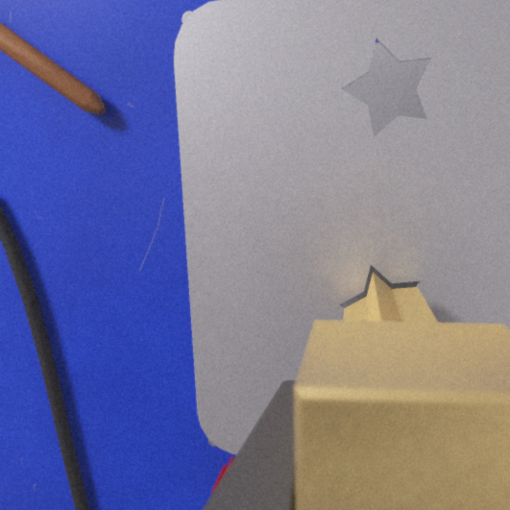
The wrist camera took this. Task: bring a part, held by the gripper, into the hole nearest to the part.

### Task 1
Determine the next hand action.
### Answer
It's lined up and straight, so guide it straight in.

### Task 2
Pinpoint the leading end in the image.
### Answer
[384, 309]

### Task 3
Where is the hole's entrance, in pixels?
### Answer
[383, 305]

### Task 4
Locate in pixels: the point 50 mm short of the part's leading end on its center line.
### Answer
[397, 373]

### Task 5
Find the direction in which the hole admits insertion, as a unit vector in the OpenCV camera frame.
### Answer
[0.04, -0.21, 0.98]

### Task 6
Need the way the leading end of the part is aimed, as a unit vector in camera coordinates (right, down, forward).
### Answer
[0.04, -0.21, 0.98]

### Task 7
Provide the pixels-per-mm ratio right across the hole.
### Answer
2.9

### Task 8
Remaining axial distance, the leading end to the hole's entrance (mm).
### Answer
6 mm

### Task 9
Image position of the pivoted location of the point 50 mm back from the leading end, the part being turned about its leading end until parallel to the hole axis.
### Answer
[397, 373]

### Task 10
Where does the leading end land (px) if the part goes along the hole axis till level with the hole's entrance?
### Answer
[383, 304]

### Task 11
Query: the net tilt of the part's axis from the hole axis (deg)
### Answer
0.0°
